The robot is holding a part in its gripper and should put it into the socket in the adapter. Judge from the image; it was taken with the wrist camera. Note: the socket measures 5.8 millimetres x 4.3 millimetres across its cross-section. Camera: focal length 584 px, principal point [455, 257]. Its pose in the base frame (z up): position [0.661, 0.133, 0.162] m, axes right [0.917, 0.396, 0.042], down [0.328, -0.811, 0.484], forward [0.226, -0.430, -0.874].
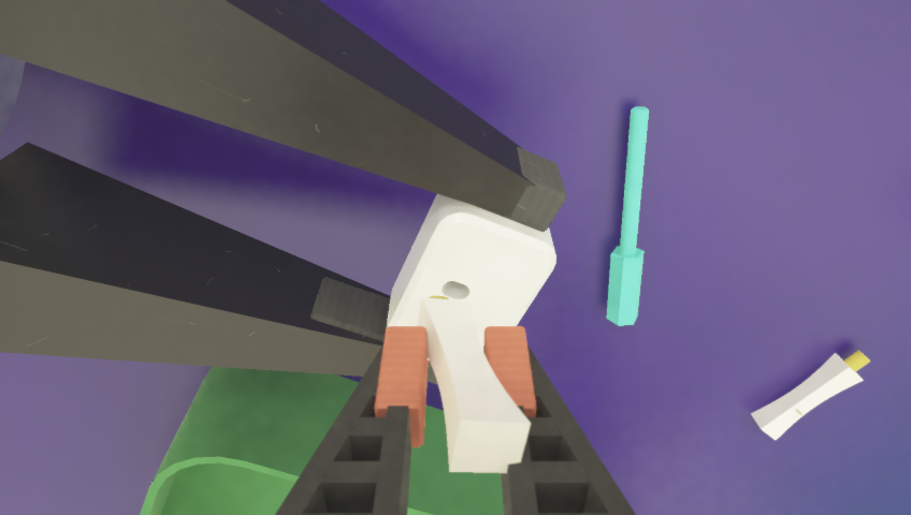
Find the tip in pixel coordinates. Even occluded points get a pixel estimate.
[437, 304]
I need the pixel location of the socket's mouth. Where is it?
[455, 291]
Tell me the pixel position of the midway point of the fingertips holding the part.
[455, 345]
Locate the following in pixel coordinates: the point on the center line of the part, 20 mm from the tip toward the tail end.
[456, 355]
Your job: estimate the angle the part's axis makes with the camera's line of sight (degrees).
27°
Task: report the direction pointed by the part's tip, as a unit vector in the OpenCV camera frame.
[-0.18, -0.35, 0.92]
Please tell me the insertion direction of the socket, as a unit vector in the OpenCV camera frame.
[0.00, -0.57, 0.82]
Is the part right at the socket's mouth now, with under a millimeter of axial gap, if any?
No
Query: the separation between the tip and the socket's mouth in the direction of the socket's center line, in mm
5.9 mm
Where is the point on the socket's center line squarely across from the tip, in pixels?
[455, 309]
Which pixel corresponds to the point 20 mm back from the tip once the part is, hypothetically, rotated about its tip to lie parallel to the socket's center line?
[435, 379]
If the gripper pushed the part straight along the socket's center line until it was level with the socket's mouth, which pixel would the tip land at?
[438, 286]
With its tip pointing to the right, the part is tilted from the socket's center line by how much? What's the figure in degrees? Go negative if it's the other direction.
-10
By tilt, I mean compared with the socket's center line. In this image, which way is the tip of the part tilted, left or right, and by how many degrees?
Left, 10 degrees
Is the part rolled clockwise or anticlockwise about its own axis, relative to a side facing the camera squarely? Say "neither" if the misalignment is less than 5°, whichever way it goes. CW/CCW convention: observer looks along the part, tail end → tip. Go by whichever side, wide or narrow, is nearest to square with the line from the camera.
Clockwise
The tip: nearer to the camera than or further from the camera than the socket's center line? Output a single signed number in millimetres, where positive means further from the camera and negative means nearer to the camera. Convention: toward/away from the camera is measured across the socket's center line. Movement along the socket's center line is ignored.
-1.1
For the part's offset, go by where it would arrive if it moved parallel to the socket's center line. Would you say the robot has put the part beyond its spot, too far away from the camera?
No
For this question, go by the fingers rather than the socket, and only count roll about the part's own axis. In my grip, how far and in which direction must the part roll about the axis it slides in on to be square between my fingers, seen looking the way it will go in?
11° counterclockwise
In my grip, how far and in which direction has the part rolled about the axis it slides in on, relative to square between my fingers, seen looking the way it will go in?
11° clockwise
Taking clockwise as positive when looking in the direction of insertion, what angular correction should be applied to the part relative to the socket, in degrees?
12°
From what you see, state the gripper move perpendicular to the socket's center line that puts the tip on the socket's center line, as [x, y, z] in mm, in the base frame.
[3.8, 0.4, 0.0]
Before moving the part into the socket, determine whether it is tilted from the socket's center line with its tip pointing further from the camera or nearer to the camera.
Further
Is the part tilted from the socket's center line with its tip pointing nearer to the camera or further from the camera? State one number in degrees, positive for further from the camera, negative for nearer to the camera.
14
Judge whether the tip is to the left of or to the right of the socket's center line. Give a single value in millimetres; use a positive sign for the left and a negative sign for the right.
3.6
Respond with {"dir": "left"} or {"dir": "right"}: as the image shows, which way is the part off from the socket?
{"dir": "left"}
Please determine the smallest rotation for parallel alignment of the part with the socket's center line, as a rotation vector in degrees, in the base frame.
[17, -4, -1]
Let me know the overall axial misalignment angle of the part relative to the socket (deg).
17°
